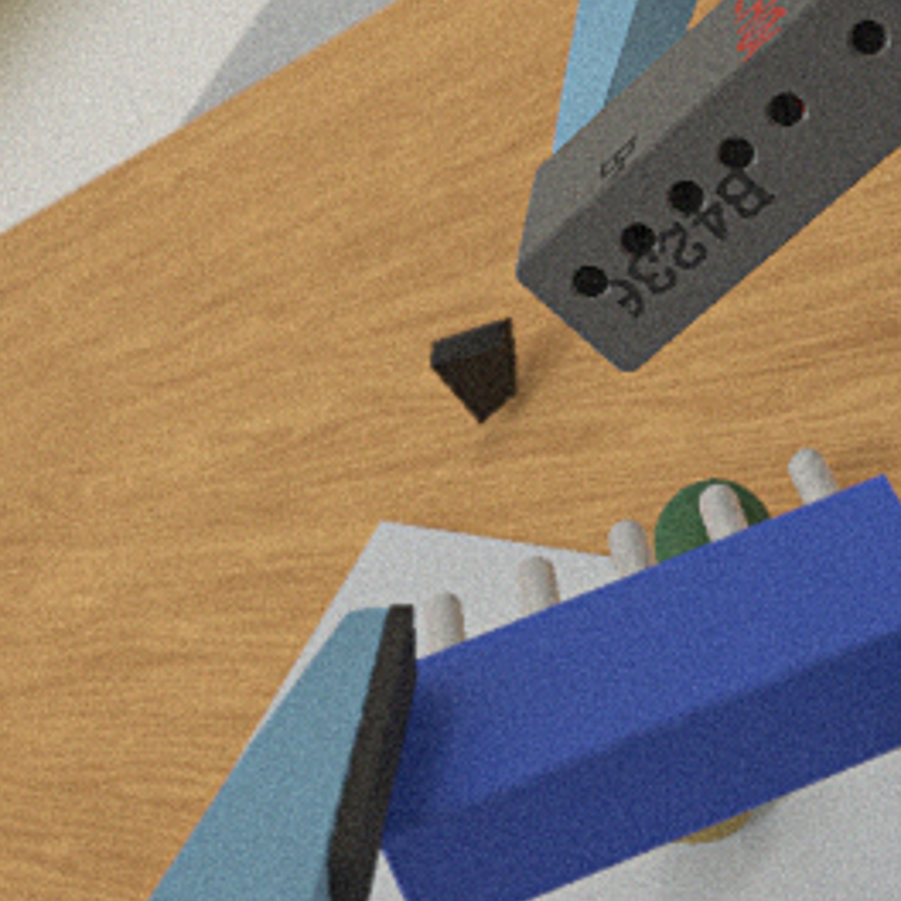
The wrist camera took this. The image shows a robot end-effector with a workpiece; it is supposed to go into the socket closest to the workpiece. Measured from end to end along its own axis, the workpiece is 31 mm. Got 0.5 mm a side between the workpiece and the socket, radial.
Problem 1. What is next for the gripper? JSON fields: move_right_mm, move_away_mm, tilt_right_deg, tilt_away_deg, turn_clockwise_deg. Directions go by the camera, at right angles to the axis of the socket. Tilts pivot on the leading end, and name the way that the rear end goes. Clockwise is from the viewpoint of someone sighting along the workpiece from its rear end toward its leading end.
{"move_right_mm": 4.2, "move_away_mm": 1.6, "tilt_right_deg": -10, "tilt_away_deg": 8, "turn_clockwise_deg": -27}

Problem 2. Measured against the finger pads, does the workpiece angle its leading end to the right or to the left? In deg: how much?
11 deg left

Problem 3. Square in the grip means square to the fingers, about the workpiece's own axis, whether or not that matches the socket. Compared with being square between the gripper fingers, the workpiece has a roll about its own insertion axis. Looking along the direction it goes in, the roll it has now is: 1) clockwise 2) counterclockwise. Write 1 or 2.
2
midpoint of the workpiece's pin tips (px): (627, 537)
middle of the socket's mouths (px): (686, 198)
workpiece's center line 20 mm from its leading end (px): (666, 678)
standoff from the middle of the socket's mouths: 65.3 mm
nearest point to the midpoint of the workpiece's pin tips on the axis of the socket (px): (676, 556)
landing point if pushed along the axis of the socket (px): (651, 184)
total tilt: 13 deg
